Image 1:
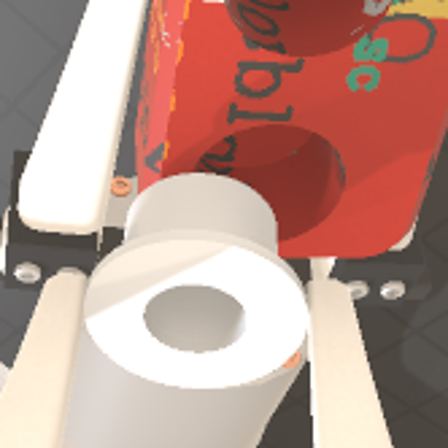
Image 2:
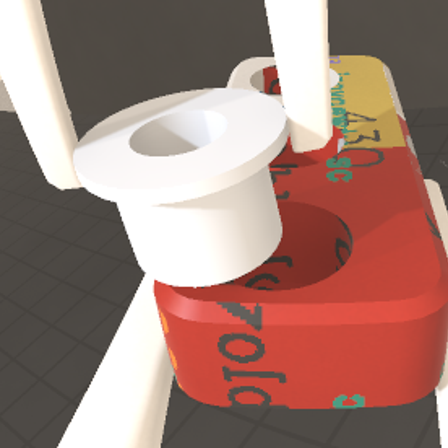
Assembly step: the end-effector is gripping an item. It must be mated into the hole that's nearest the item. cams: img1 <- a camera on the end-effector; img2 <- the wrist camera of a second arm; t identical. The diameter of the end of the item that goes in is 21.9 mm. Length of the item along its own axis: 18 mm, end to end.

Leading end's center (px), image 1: (201, 230)
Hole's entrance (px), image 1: (267, 187)
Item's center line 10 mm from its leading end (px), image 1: (198, 278)
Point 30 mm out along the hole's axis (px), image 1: (300, 340)
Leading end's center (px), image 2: (208, 238)
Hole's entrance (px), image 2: (277, 241)
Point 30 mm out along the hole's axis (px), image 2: (266, 62)
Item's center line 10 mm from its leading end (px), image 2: (191, 181)
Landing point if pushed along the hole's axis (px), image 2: (211, 260)
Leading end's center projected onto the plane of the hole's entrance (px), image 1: (198, 211)
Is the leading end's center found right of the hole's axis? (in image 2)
No
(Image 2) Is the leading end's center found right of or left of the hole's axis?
Left
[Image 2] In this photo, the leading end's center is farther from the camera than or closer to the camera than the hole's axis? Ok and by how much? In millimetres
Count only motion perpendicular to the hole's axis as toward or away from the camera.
3.6 mm closer
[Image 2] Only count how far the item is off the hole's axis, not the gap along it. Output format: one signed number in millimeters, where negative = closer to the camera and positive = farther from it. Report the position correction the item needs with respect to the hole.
3.6
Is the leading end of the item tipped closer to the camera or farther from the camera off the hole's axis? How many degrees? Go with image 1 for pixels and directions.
2 degrees farther
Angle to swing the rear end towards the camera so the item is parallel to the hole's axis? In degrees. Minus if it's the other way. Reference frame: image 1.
-2
